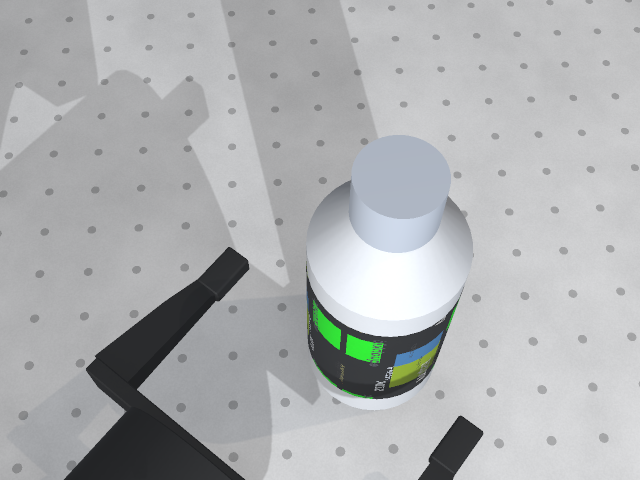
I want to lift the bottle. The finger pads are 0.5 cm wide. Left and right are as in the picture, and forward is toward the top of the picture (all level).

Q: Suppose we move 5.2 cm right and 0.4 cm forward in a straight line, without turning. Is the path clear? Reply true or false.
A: false
